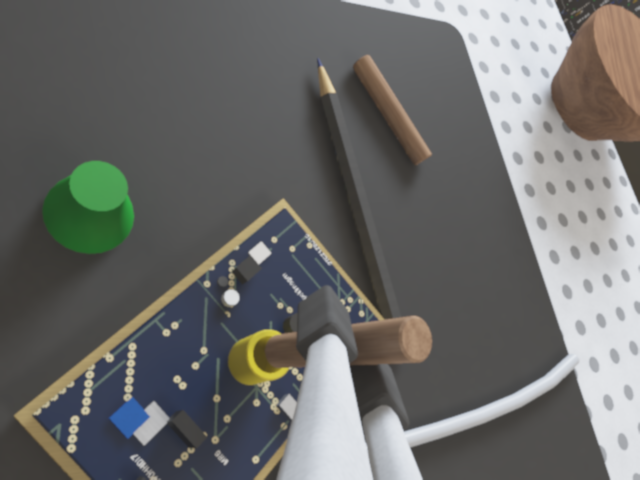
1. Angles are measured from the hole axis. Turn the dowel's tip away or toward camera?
away
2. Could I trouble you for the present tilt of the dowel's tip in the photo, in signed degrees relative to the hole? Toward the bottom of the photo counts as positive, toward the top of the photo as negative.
-6.9°
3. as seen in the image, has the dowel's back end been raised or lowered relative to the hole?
it's been lowered.
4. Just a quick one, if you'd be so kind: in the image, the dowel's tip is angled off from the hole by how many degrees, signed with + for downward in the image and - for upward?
-6.9°
